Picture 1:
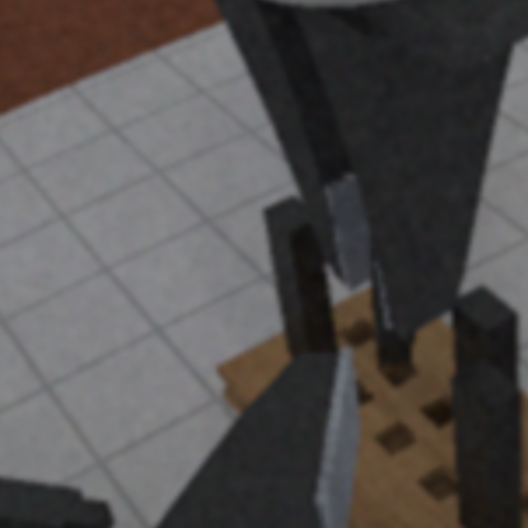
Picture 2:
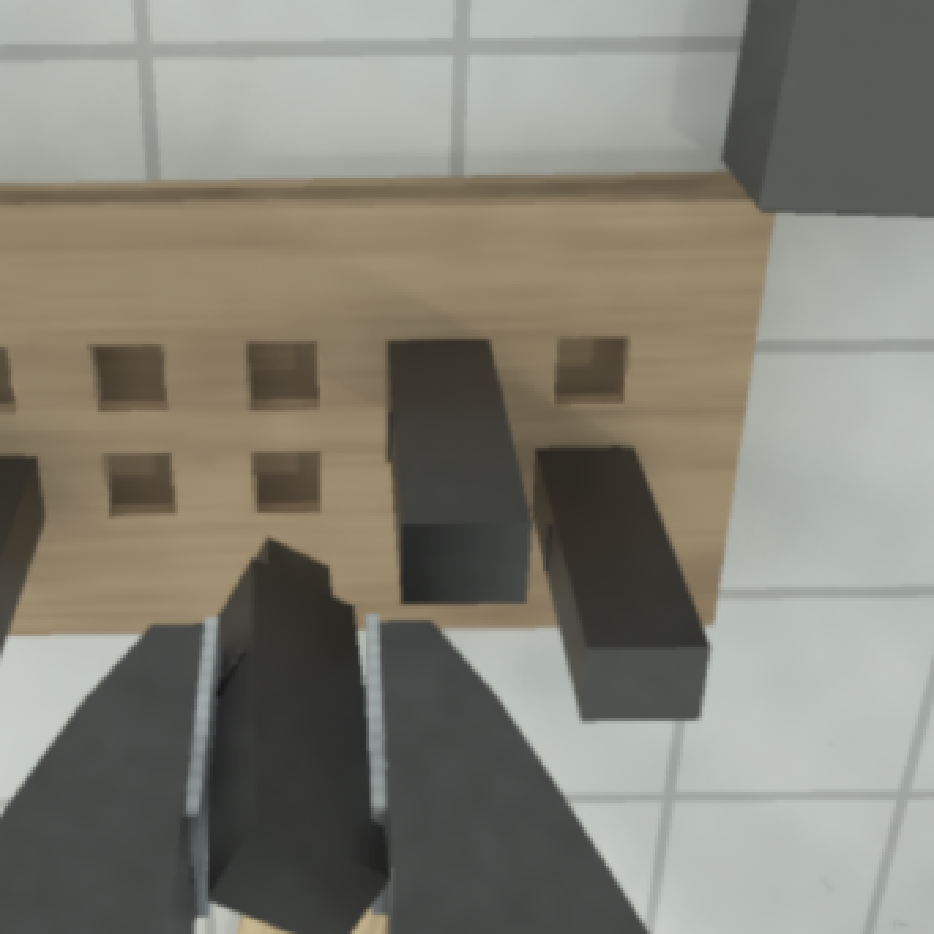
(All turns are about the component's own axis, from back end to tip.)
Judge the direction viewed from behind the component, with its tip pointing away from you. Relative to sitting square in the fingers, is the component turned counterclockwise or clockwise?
clockwise
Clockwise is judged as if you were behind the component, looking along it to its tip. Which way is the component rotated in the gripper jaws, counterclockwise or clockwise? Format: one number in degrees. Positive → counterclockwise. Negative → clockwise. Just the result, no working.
-30
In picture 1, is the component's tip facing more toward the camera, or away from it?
away
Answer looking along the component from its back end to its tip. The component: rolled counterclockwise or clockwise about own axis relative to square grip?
clockwise
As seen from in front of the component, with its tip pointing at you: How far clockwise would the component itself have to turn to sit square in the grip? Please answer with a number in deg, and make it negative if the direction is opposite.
+30
